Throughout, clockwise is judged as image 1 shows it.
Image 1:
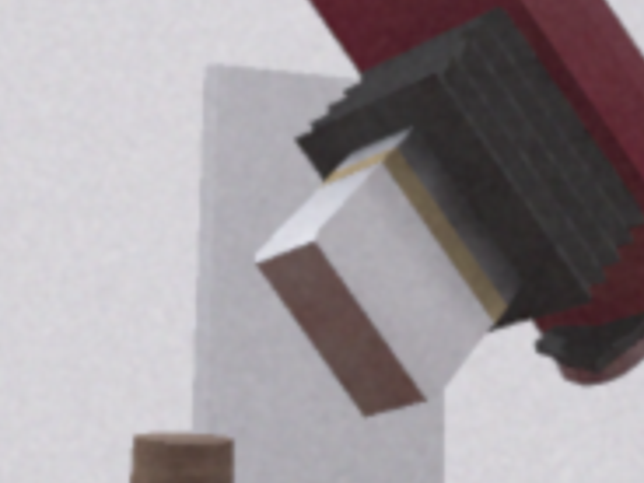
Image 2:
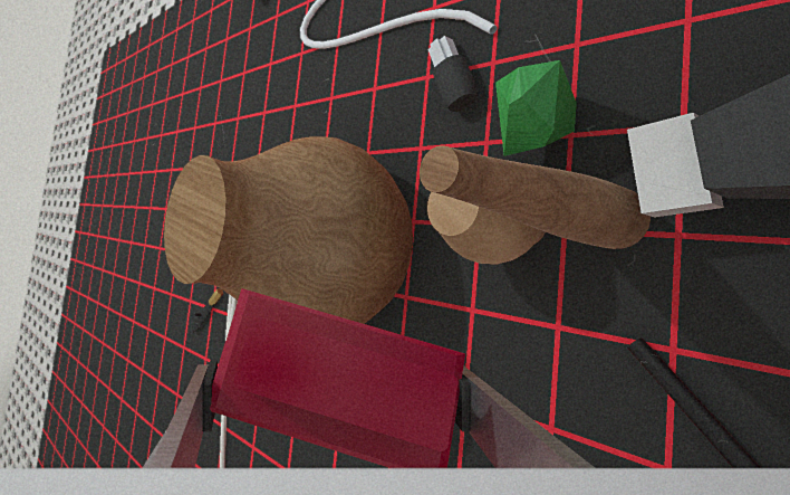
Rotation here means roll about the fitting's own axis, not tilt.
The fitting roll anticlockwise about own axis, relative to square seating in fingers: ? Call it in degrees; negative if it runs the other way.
16

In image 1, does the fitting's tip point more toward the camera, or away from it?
toward
